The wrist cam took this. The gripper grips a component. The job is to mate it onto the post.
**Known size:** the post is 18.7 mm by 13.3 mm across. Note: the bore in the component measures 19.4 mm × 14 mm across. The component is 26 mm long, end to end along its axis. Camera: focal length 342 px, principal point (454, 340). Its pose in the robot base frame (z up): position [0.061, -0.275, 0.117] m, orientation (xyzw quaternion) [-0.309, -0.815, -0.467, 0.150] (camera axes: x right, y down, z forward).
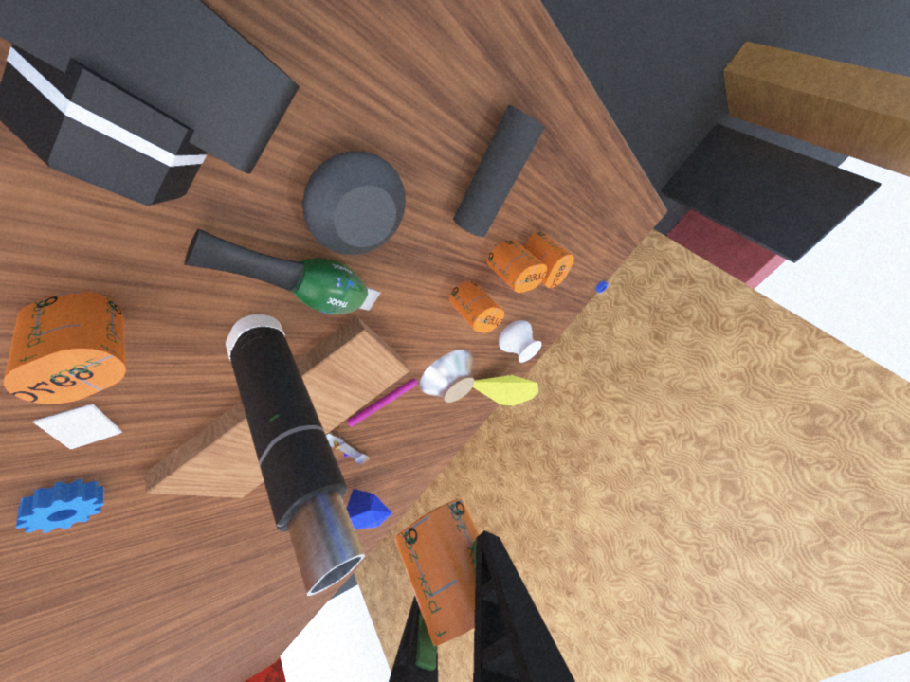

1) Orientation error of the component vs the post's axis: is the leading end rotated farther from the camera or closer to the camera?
Closer

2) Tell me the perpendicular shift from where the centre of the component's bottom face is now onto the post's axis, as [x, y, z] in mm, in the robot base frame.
[28.5, -7.1, 0.0]

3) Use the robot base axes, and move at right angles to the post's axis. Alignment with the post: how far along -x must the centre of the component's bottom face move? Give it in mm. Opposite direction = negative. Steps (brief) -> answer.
Move right ≈ -28.1 mm, along [-0.86, 0.51, 0.00]
Move farther from the camera ≈ 8.3 mm, along [0.51, 0.86, 0.00]
x: -28.1 × -0.86 + 8.3 × 0.51 = 28.4 mm
So: -28.4

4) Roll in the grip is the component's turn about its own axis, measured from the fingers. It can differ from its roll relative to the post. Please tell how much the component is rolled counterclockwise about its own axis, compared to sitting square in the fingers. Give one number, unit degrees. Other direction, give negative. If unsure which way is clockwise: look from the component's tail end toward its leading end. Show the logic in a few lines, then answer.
Across its leading end, its midline runs from (406, 527) to (448, 509)
Square in the fingers, that would run from (406, 527) to (448, 509)
So it's rolled about 0°
So: 0

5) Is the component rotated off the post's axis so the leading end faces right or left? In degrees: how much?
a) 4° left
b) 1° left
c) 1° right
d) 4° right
d

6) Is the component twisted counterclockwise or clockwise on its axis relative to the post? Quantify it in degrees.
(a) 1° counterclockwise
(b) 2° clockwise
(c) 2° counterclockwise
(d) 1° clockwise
c

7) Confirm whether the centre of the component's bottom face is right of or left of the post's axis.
Right

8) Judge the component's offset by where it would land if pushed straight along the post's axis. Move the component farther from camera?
Yes

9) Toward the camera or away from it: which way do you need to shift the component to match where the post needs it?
Away
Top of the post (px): (336, 574)
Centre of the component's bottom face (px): (428, 517)
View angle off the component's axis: 84°
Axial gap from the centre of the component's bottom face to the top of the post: 2.3 mm
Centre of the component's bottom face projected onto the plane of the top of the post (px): (424, 510)
